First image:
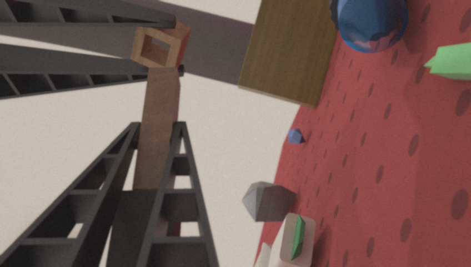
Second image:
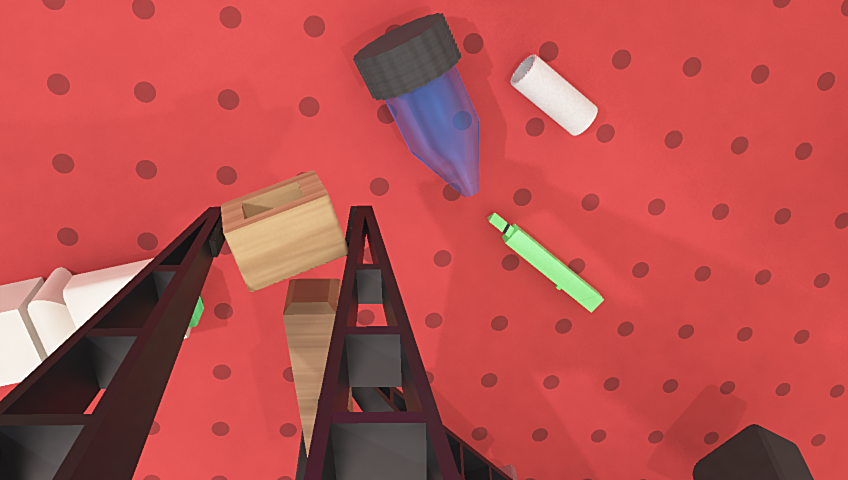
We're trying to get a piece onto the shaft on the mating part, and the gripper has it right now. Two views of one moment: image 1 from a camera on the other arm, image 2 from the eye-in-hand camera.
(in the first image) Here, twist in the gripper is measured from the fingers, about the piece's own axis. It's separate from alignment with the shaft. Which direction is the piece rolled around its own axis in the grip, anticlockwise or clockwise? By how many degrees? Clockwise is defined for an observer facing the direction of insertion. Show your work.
Across its leading end, its midline runs from (133, 41) to (176, 59)
Square in the fingers, that would run from (133, 46) to (177, 54)
So it's rolled about 16° anticlockwise
Final answer: Anticlockwise, 16°
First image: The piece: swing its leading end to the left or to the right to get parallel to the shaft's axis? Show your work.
Leading end at (155, 50)
10 mm back along its center line: (163, 40)
If it were straight, that would be at (157, 35)
The difference has a component of 6.4 px to the right
At about 2.1 px/mm, that's 6.4 / 2.1 = 3.0 mm
Its rear end leans asin(3.0 / 10) = 17° that way, so its leading end points to the left
Final answer: Right
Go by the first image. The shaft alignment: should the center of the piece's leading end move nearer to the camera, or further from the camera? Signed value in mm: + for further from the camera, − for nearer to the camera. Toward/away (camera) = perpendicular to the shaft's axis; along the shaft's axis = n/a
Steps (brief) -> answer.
The first image: leading end at (155, 50), shaft at (165, 73)
The second image: leading end at (294, 256), shaft at (311, 290)
Let g be the gap along the axis, d the offset away from the first image's camera, and s the offset to the right in the first image
s ≈ -5.8 mm
In the first image it looks 10.0 mm out along the axis: 0.75 g - 0.66 d - 0.01 s = 10.0
In the second image it looks -2.6 mm across the axis (right is positive): -1.0 d - 0.04 s = -2.6
Solving: g = 15.7 mm, d = 2.8 mm
Final answer: -2.8
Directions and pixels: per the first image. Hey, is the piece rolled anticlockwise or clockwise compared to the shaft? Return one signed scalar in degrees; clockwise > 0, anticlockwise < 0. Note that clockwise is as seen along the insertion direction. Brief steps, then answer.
Across its leading end, its midline runs from (133, 41) to (176, 59)
Matched to the shaft, that would run from (133, 47) to (177, 53)
So it's rolled about 18° anticlockwise
Final answer: -18
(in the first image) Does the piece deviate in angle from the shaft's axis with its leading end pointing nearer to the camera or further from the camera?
Nearer
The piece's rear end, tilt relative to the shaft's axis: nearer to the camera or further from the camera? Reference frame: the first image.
Further
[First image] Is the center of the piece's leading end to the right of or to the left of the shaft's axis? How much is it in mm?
Left, 5.8 mm
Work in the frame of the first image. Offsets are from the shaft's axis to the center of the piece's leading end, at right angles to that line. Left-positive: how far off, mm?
5.8 mm
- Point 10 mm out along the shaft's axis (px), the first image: (167, 57)
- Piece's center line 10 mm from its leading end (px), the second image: (278, 215)
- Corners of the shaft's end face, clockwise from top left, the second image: (295, 278), (330, 278), (327, 302), (291, 302)
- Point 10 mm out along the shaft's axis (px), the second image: (306, 257)
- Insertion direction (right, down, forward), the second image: [0.01, 0.78, 0.62]
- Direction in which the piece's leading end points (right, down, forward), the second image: [0.28, 0.88, 0.38]
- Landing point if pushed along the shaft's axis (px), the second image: (302, 308)
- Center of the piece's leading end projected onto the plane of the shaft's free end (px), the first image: (152, 75)
